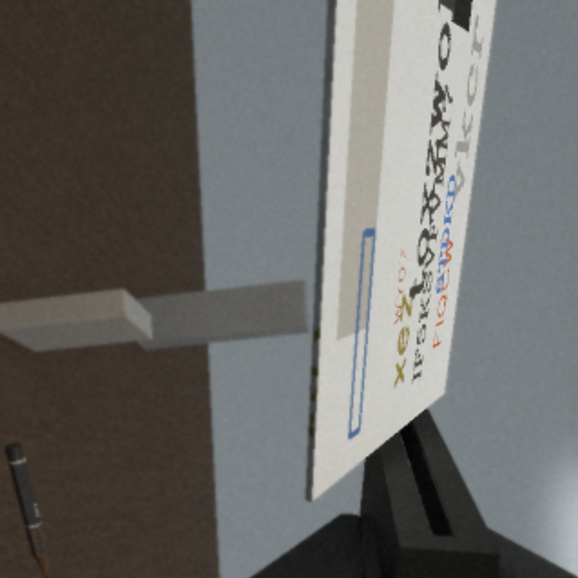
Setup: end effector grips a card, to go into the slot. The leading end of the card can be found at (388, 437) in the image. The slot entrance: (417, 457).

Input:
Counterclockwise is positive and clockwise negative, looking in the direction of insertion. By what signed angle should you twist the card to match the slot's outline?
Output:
+24°

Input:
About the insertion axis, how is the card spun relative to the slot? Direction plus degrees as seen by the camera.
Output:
CW 24°

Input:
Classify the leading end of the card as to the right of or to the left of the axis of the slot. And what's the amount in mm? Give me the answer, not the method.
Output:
left, 4 mm

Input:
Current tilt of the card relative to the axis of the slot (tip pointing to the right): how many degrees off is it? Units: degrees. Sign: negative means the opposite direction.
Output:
1

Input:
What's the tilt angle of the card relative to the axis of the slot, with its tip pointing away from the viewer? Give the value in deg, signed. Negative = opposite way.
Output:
3

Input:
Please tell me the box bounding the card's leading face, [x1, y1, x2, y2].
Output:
[310, 395, 441, 498]

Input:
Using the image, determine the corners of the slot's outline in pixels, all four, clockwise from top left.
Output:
(393, 410), (407, 410), (455, 535), (433, 534)

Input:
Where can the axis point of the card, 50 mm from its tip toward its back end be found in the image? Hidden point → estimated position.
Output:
(430, 14)

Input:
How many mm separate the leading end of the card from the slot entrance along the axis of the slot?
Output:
2 mm

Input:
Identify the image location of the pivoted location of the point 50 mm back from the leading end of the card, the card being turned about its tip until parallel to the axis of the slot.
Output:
(434, 19)

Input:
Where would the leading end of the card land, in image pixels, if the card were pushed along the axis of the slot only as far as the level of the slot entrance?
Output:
(386, 452)
